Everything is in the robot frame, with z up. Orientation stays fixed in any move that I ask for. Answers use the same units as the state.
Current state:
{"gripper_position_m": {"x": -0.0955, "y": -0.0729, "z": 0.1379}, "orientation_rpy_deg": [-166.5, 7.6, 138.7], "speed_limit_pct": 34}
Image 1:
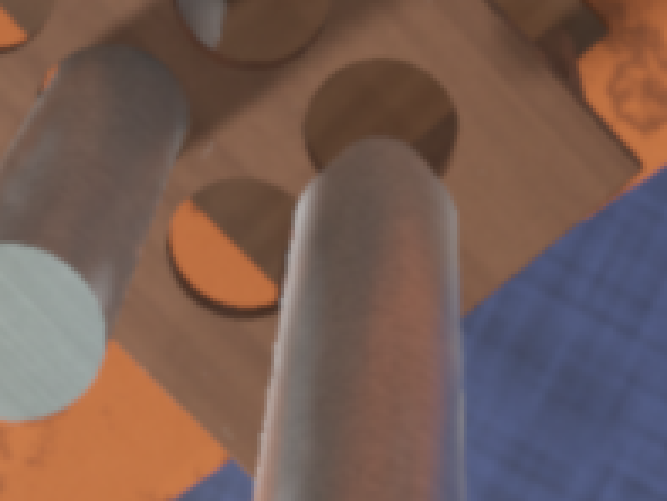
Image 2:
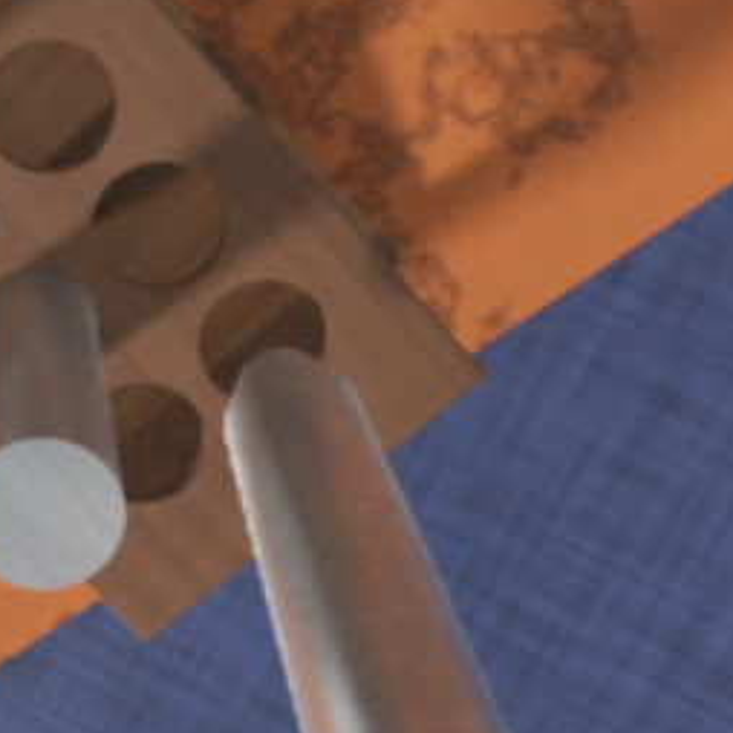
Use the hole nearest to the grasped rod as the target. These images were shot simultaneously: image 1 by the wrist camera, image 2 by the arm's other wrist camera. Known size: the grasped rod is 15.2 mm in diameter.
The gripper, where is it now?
{"x": -0.0955, "y": -0.0729, "z": 0.1379}

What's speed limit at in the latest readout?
34%
